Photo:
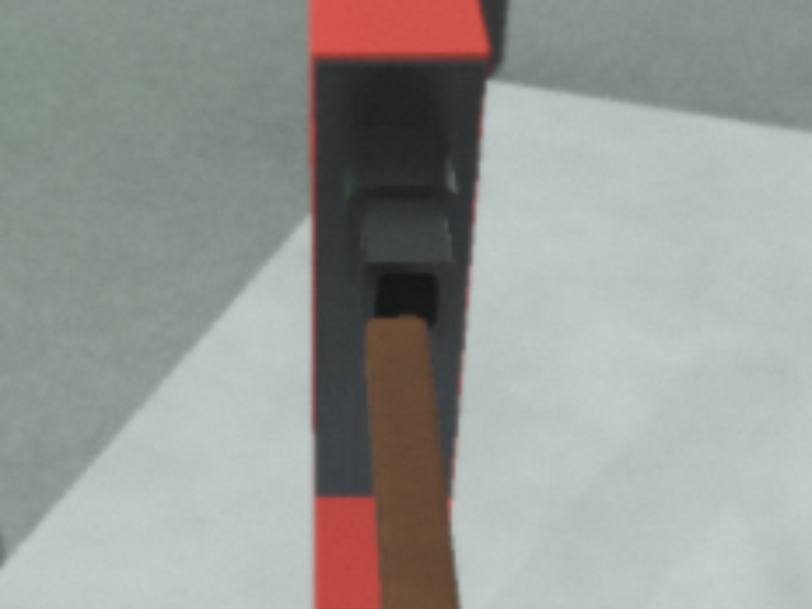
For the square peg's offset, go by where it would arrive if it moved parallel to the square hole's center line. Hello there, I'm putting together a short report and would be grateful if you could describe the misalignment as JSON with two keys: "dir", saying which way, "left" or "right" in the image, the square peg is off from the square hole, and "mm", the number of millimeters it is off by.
{"dir": "left", "mm": 1.9}

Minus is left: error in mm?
-1.9 mm

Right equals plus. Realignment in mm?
1.9 mm
